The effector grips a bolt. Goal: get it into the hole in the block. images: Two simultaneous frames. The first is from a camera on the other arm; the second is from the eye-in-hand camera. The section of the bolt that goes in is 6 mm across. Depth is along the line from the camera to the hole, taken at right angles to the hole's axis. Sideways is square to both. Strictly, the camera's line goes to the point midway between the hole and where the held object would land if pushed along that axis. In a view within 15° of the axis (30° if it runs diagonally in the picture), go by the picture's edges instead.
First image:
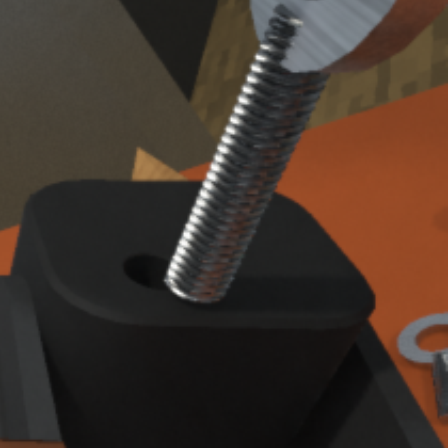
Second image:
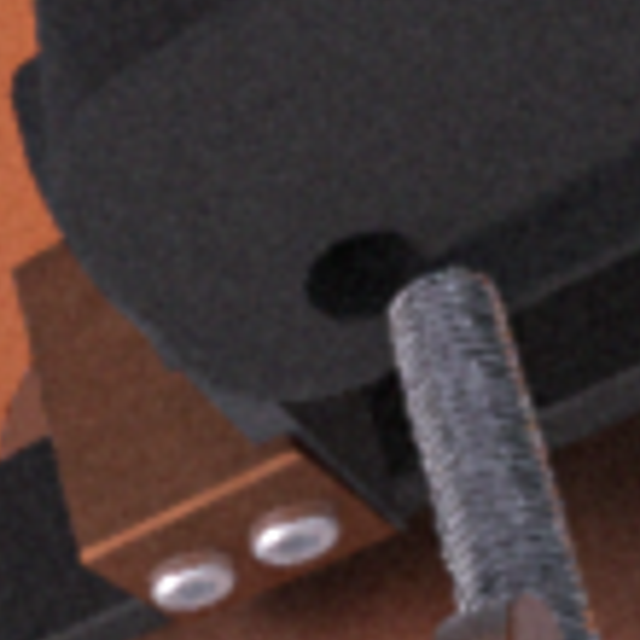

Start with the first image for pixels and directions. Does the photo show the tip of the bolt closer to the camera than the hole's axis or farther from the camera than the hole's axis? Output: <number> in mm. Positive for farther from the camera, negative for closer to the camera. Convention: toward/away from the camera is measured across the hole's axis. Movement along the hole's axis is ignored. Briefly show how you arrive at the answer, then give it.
The first image: tip at (194, 286), hole at (155, 271)
The second image: tip at (442, 307), hole at (366, 277)
Let g be the gap along the axis, d the offset away from the first image's camera, and s the offset to the right in the first image
s ≈ 4.1 mm
In the first image it looks -0.4 mm out along the axis: 0.83 g + 0.55 d - 0.01 s = -0.4
In the second image it looks 2.8 mm out along the axis: 0.69 g - 0.71 d + 0.15 s = 2.8
Solving: g = 1.0 mm, d = -2.1 mm
Answer: -2.1
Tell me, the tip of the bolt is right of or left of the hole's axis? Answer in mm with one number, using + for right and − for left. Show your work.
Tip at (194, 286), hole at (155, 271)
Gap along the axis ≈ 1.0 mm
Pushed straight in, it lands at (191, 293)
Its miss has a component of 42.1 px right
Scale that way ≈ 10.35 px/mm
Offset = 42.1 / 10.35 = 4.1 mm
Answer: 4.1
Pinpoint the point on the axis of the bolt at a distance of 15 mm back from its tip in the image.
(250, 158)
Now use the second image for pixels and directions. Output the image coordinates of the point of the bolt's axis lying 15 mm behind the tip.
(495, 503)
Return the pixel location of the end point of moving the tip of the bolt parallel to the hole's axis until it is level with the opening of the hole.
(439, 295)
